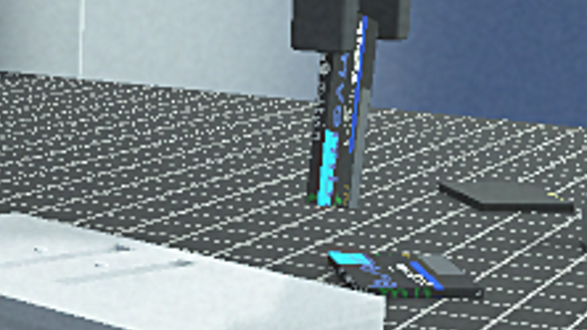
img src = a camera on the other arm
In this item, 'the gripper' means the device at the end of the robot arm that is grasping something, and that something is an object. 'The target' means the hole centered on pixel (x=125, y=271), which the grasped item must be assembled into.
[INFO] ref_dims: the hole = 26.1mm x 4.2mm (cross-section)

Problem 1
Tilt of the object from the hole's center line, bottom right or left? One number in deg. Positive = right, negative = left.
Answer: -4
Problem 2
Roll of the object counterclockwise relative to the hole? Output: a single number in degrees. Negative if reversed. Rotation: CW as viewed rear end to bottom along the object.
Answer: 24
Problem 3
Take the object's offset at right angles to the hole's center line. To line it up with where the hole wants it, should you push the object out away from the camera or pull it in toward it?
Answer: Pull in
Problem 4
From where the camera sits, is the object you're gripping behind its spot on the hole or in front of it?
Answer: Behind
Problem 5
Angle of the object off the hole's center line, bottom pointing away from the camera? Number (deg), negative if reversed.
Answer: -10
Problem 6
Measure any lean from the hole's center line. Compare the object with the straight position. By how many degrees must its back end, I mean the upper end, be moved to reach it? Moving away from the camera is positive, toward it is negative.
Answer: -10°
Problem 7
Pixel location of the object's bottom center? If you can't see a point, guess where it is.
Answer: (332, 207)
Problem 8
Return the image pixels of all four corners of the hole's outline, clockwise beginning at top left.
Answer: (48, 279), (178, 259), (197, 263), (67, 284)
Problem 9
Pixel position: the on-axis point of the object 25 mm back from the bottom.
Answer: (349, 55)
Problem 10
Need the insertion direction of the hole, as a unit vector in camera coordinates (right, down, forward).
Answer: [-0.06, 0.98, 0.21]
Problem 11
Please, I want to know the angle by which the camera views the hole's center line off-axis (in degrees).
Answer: 78 deg
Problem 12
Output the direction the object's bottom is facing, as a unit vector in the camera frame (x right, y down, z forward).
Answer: [-0.11, 0.99, 0.04]
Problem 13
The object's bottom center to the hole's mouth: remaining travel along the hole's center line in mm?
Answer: 6 mm
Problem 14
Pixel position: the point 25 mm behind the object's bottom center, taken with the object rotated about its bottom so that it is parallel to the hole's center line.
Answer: (341, 54)
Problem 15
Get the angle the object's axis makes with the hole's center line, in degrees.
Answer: 10 deg
